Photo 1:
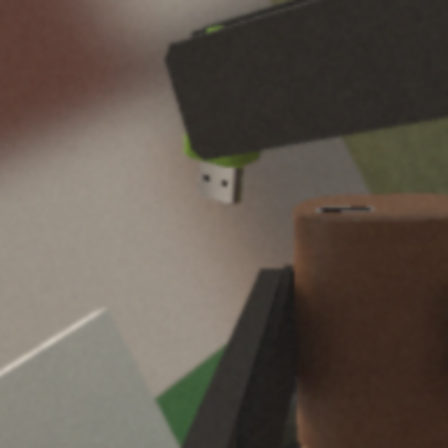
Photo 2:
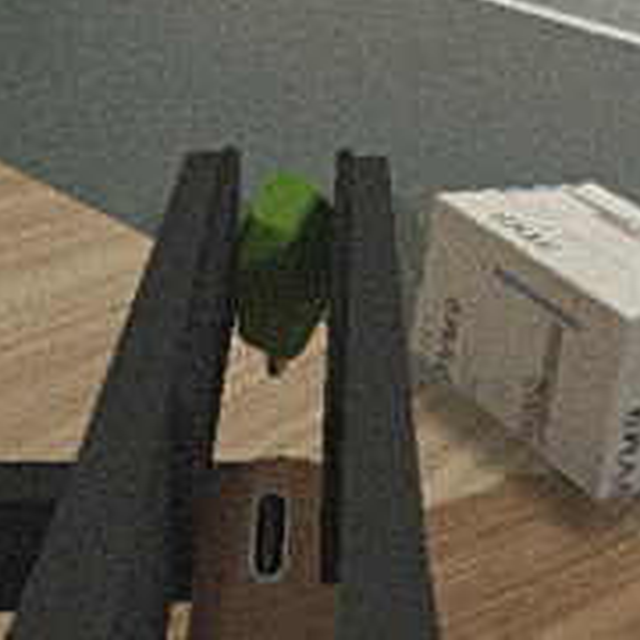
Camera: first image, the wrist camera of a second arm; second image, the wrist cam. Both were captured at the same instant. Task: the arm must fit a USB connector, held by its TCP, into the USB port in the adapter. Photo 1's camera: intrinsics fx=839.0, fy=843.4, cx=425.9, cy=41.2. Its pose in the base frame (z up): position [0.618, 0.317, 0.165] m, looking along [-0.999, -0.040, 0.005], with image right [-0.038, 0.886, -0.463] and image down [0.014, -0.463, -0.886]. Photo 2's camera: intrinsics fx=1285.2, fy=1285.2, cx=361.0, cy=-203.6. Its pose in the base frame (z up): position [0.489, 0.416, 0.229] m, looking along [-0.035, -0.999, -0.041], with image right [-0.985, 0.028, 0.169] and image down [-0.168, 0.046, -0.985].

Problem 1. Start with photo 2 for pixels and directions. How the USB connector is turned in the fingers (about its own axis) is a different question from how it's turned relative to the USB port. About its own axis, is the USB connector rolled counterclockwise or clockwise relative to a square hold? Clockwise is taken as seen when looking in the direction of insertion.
Clockwise
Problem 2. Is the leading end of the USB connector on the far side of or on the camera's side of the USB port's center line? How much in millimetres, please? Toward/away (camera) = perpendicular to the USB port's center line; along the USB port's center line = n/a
Far side, 20.8 mm
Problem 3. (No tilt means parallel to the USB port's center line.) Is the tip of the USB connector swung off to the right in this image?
Yes.
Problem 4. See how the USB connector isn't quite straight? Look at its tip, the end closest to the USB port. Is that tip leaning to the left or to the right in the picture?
Right
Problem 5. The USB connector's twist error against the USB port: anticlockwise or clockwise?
The twist error is clockwise.
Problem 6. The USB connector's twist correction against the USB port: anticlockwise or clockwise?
The twist correction is anticlockwise.
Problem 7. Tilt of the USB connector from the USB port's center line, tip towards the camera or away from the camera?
Away
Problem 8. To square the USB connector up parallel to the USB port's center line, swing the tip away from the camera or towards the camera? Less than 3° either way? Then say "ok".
Towards
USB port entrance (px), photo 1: [344, 209]
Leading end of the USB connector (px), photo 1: [218, 198]
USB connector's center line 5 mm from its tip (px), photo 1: [221, 169]
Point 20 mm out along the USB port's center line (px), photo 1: [342, 88]
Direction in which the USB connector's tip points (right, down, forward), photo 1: [-0.11, 0.98, 0.15]
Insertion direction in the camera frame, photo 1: [0.01, 1.00, 0.06]
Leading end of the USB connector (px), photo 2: [287, 346]
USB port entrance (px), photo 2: [269, 533]
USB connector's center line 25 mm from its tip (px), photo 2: [283, 216]
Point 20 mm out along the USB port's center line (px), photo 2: [287, 411]
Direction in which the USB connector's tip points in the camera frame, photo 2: [-0.02, 0.80, 0.60]
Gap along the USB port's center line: 2.1 mm
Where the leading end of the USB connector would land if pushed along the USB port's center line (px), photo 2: [285, 357]
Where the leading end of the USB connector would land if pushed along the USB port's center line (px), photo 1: [219, 211]
